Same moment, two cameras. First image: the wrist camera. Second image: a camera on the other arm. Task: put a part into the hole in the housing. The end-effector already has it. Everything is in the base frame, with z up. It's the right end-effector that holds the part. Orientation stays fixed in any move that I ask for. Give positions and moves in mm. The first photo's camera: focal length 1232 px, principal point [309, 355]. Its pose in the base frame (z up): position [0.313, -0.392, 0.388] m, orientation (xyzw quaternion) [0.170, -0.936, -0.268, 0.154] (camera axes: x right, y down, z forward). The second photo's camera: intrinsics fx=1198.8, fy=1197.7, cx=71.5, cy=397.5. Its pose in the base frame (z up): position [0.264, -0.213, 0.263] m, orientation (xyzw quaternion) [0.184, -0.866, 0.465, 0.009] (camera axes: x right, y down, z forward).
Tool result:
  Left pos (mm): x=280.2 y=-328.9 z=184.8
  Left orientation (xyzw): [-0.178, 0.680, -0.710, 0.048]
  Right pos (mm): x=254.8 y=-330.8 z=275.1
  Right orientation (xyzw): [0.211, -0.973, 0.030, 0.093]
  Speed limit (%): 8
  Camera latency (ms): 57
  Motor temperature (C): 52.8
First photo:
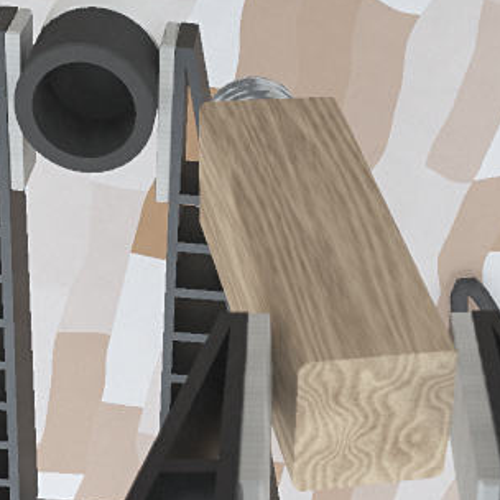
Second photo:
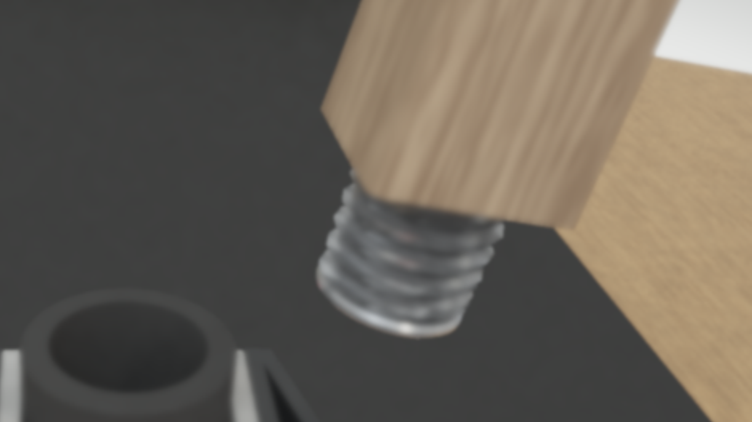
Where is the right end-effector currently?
x=254.8 y=-330.8 z=275.1

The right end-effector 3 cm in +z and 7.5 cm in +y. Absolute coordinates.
x=254.8 y=-255.8 z=305.1
